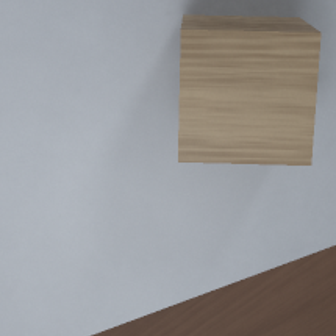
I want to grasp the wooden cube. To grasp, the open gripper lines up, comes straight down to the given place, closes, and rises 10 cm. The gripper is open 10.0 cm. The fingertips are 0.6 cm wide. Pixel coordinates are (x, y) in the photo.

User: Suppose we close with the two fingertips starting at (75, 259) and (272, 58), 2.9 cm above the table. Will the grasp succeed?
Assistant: No.
